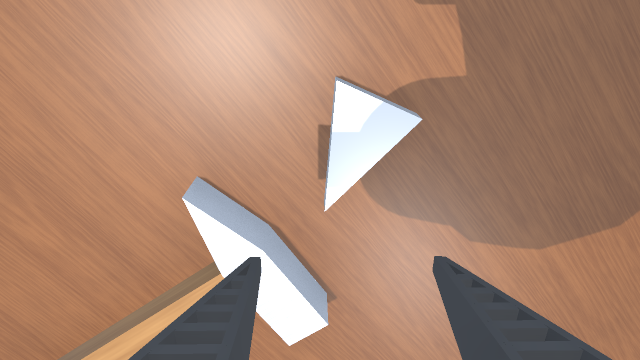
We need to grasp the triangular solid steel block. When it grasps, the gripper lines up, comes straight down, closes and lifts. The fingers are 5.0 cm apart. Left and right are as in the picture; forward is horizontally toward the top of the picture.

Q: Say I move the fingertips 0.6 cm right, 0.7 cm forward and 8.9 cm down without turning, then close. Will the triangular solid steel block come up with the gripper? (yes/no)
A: no
